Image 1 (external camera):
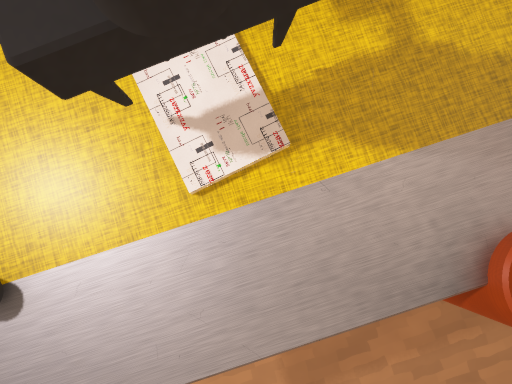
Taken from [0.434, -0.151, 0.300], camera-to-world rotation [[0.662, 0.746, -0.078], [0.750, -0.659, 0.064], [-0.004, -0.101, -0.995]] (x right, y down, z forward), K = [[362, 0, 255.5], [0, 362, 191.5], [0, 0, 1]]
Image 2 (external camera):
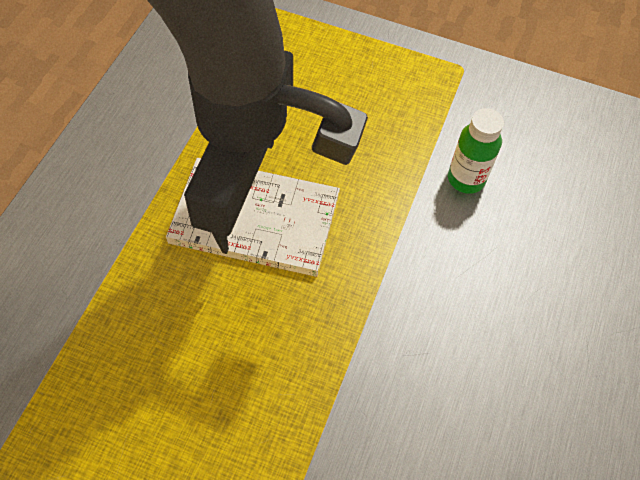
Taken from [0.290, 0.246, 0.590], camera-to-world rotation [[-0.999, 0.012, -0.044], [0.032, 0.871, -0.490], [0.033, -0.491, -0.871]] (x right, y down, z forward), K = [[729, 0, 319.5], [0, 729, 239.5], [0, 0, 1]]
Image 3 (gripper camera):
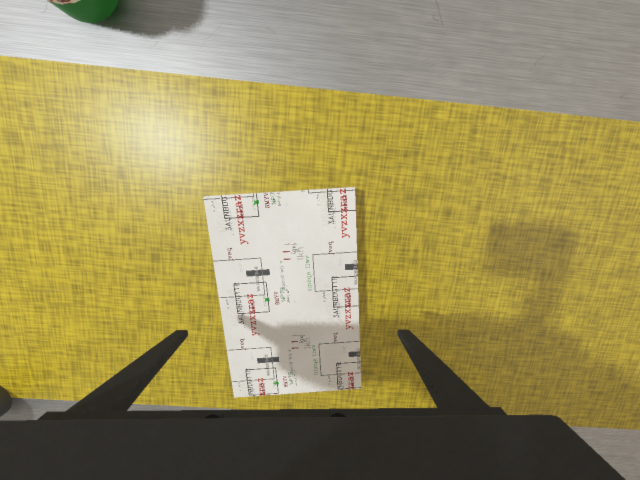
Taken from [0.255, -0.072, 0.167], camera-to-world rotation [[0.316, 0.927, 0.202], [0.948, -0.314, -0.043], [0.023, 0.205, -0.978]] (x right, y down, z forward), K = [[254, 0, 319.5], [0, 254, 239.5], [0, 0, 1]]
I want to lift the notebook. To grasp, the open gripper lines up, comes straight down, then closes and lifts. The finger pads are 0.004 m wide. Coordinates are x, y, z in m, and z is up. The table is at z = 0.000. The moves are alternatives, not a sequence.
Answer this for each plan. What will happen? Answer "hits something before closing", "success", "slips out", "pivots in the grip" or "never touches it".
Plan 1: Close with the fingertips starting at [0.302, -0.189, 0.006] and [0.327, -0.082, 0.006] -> hits something before closing
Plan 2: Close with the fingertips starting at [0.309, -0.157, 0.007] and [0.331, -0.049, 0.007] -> success
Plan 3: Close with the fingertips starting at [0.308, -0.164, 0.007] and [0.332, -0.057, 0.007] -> success
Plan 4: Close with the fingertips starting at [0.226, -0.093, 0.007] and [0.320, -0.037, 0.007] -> slips out
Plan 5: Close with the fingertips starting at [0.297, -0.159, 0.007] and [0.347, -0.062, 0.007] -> success
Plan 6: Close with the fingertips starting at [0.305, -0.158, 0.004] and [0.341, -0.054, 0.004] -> success
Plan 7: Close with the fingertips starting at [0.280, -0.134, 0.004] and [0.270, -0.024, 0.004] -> hits something before closing
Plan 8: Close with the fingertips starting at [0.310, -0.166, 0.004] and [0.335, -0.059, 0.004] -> success
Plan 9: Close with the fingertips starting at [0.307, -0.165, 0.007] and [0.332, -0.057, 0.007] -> success
